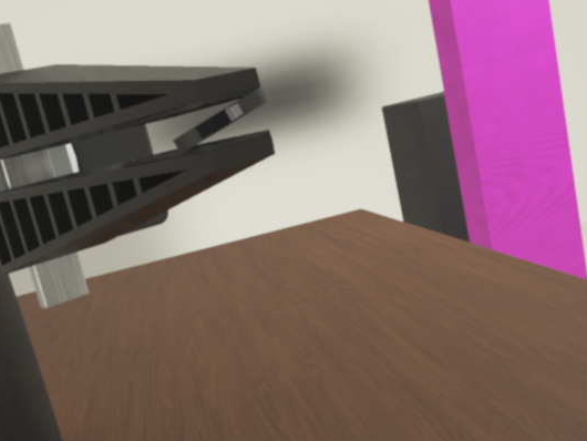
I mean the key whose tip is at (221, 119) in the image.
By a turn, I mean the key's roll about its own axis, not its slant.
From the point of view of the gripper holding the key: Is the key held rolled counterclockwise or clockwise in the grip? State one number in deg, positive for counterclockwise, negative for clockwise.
-17

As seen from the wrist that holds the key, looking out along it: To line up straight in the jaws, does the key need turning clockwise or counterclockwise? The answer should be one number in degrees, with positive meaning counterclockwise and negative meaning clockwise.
17
